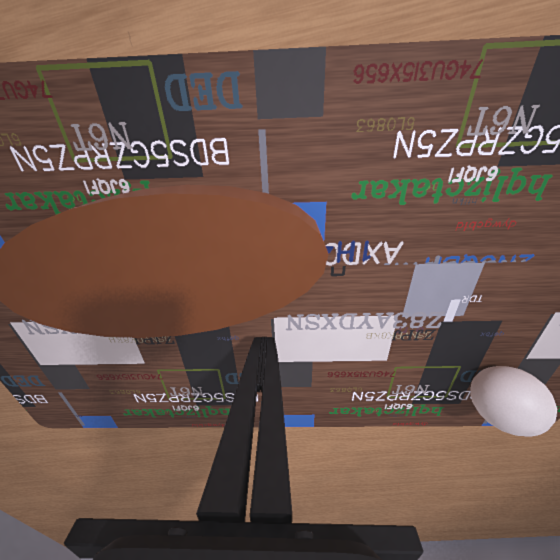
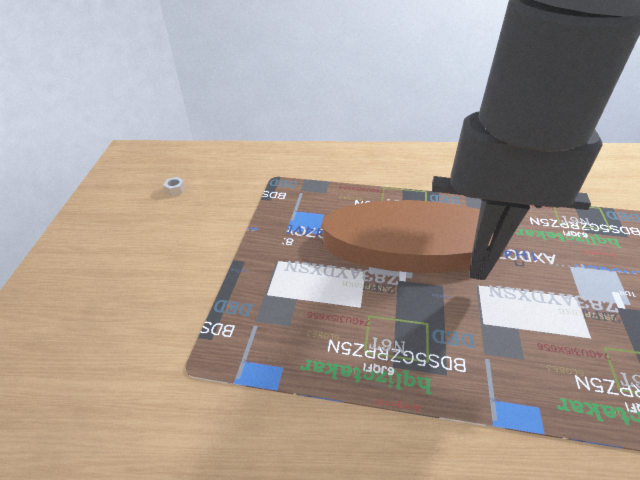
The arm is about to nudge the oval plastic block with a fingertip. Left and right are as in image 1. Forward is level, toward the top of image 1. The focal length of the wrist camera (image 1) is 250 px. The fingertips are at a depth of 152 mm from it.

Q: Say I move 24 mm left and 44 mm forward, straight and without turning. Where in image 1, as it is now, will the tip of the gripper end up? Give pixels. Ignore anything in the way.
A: [217, 276]

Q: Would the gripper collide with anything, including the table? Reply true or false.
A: true
